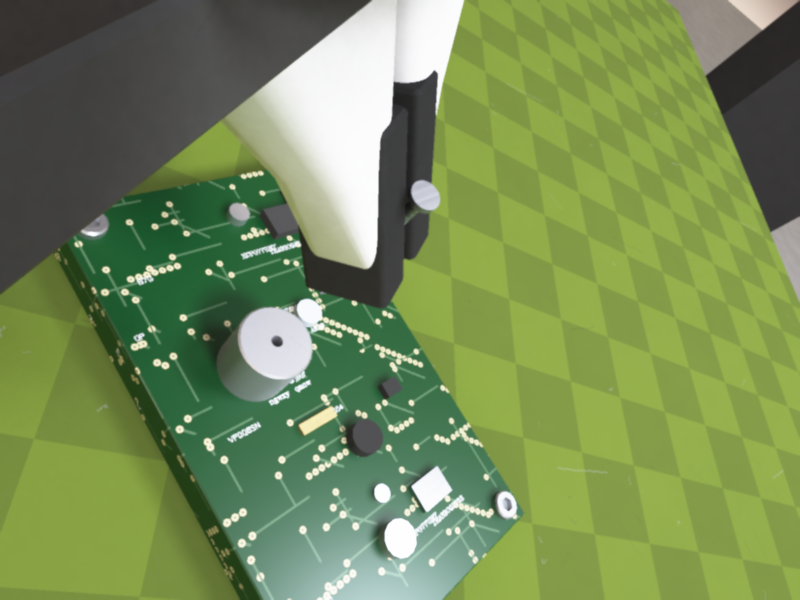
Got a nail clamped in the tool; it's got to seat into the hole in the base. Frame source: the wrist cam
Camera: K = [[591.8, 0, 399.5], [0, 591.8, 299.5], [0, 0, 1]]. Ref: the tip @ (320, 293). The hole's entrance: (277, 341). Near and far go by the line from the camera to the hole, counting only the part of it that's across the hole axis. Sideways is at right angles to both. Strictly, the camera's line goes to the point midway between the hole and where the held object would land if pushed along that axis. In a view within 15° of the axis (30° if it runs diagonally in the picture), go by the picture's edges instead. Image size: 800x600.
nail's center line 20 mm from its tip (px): (367, 249)
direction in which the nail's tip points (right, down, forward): [-0.46, 0.32, 0.83]
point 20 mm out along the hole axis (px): (320, 295)
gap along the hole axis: 19.7 mm
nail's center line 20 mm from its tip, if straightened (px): (377, 233)
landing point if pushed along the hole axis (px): (278, 338)
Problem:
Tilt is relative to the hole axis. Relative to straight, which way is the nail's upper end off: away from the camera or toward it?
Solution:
Its upper end is off toward the camera.
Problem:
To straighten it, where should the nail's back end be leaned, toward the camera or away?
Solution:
It should be leaned away from the camera.
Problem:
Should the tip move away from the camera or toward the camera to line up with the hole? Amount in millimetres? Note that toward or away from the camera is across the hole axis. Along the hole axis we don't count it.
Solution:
0.6 mm toward
